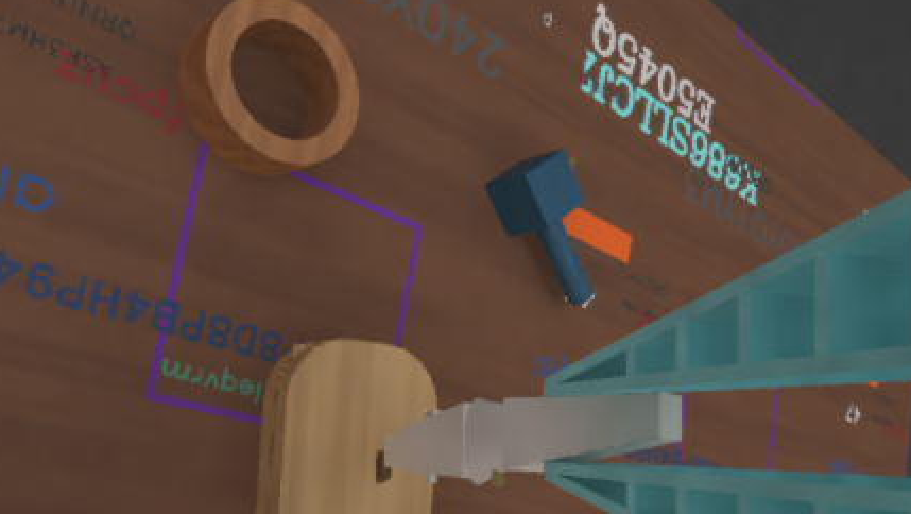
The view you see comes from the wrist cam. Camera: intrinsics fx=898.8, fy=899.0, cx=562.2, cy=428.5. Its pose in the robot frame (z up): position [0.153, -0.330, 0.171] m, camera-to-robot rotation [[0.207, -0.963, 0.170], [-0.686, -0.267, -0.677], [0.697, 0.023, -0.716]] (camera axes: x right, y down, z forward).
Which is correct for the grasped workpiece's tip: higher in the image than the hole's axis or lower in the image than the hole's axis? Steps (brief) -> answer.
Tip at [392, 452], hole at [384, 467]
Gap along the axis ≈ 0.8 mm
Pushed straight in, it lands at [389, 452]
Its miss has a component of 15.4 px up in the image
Scale that way ≈ 4.76 px/mm
Offset = 15.4 / 4.76 = 3.2 mm
Answer: higher
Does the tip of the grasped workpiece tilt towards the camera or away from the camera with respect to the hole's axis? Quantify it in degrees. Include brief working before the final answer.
Tip at [392, 452]
50 mm back along its center line: [544, 432]
If it were straight, that would be at [556, 464]
The difference has a component of 13.9 px towards the camera
At about 4.29 px/mm, that's 13.9 / 4.29 = 3.2 mm
Its rear end leans asin(3.2 / 50) = 4° that way, so its tip points away from the camera
Answer: 4° away
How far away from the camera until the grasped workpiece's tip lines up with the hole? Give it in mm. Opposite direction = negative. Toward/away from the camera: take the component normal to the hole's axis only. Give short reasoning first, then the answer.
Tip at [392, 452], hole at [384, 467]
Gap along the axis ≈ 0.8 mm
Pushed straight in, it lands at [389, 452]
Its miss has a component of 3.5 px away from the camera
Scale that way ≈ 4.04 px/mm
Offset = 3.5 / 4.04 = 0.9 mm
Answer: -0.9
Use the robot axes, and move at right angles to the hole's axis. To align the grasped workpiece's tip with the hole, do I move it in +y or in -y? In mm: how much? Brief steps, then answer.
Move down in the image ≈ 3.2 mm, along [-0.98, -0.17, 0.00]
Move away from the camera ≈ -0.9 mm, along [0.17, -0.98, 0.00]
y: 3.2 × -0.17 + -0.9 × -0.98 = 0.3 mm
Answer: 0.3 mm +y
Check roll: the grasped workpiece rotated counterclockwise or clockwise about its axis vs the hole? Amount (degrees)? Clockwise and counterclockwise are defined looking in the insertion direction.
2° clockwise
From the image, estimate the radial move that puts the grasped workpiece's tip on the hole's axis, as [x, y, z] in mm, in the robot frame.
[-3.3, 0.3, 0.0]
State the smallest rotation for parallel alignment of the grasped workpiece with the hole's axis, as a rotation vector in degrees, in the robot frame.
[5, -5, 0]
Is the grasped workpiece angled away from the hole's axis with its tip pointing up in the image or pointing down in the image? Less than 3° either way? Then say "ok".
down
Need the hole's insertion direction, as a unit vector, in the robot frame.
[0.00, 0.00, -1.00]
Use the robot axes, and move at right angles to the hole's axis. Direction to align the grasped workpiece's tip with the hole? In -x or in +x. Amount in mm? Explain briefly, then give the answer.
Move down in the image ≈ 3.2 mm, along [-0.98, -0.17, 0.00]
Move away from the camera ≈ -0.9 mm, along [0.17, -0.98, 0.00]
x: 3.2 × -0.98 + -0.9 × 0.17 = -3.3 mm
Answer: 3.3 mm -x
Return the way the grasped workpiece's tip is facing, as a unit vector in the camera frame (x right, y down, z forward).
[-0.65, 0.09, 0.75]
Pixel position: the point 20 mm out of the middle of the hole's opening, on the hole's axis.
[442, 472]
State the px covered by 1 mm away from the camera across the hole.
4.1
